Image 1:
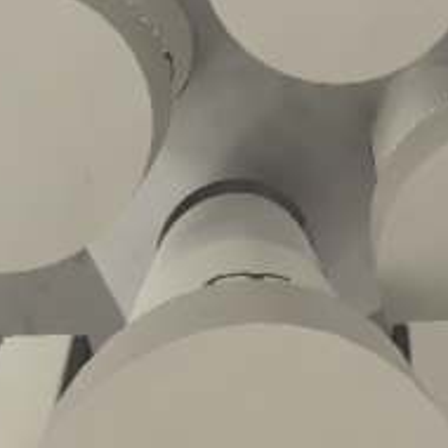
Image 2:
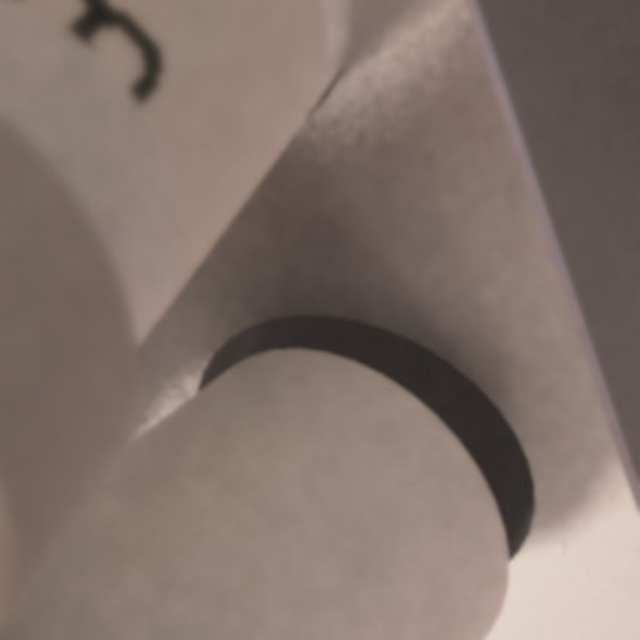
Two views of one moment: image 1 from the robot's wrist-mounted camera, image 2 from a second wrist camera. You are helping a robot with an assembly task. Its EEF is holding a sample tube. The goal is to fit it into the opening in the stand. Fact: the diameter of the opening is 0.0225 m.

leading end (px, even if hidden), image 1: (233, 275)
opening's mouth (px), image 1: (235, 257)
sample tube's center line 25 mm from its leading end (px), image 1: (235, 325)
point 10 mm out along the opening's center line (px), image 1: (228, 289)
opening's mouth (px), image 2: (356, 458)
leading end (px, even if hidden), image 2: (349, 501)
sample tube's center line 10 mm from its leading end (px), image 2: (263, 581)
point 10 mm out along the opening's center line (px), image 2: (302, 561)
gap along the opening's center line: 4.0 mm
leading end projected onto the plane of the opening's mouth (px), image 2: (369, 462)
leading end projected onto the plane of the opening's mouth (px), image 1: (236, 263)

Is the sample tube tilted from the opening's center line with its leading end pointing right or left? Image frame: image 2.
right

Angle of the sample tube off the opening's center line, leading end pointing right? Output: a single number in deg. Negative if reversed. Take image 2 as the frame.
13

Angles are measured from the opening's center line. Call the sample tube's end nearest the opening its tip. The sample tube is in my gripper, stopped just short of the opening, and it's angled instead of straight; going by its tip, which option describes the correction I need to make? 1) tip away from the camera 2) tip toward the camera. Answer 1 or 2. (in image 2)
2

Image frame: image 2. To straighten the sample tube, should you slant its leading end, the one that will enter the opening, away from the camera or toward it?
toward

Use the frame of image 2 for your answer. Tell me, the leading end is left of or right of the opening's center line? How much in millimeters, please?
0.8 mm right

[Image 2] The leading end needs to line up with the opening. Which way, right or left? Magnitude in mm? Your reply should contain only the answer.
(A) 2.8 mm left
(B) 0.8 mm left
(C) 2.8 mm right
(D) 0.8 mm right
B

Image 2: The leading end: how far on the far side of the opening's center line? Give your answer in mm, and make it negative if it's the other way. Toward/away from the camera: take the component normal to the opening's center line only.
-0.2
